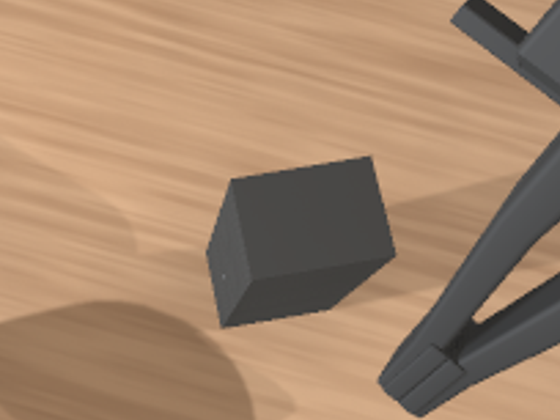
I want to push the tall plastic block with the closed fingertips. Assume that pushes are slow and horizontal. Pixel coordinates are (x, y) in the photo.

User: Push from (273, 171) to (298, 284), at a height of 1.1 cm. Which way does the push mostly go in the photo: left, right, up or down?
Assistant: down

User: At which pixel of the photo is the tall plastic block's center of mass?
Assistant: (286, 253)

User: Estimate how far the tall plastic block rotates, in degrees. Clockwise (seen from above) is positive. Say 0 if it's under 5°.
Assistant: 54
